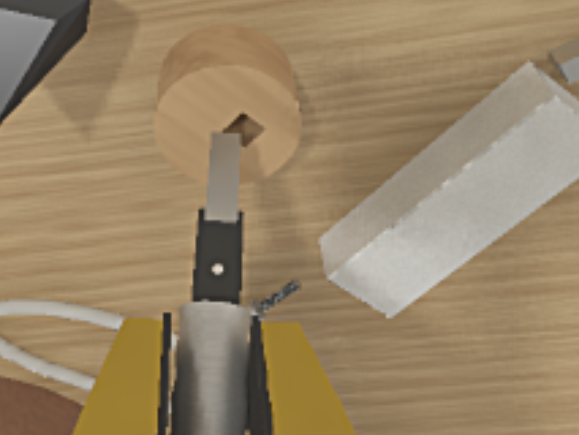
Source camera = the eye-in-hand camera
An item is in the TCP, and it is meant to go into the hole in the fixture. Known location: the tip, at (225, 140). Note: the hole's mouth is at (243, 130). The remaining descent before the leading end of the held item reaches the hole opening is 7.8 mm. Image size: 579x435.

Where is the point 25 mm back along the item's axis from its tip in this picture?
(218, 256)
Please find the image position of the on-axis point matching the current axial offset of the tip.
(245, 152)
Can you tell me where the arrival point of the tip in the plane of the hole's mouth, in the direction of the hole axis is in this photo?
(224, 118)
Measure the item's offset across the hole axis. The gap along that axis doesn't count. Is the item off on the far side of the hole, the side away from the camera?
No
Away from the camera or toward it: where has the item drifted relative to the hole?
Toward it
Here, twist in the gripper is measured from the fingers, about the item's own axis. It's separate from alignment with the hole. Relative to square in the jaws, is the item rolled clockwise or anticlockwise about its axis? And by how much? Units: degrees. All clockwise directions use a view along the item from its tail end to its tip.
Unclear from this view: probably between 23° clockwise and 6° anticlockwise. I'd look again from closer, or from another side.
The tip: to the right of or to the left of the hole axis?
left
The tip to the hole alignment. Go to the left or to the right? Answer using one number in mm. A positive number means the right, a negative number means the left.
4.1
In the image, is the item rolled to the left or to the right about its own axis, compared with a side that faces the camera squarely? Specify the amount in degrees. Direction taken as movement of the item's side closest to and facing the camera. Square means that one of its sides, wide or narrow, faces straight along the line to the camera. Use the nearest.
Can't tell exactly from this view: probably between 23° left and 6° right. I'd look again from closer, or from another side.
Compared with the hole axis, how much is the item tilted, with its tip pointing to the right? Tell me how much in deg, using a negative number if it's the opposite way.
5
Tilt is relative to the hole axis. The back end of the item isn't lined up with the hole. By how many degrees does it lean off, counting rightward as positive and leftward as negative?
-5°
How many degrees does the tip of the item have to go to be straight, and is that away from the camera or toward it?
20°, away from the camera
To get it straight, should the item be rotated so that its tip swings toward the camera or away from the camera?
Away from the camera
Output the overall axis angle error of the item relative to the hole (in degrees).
20
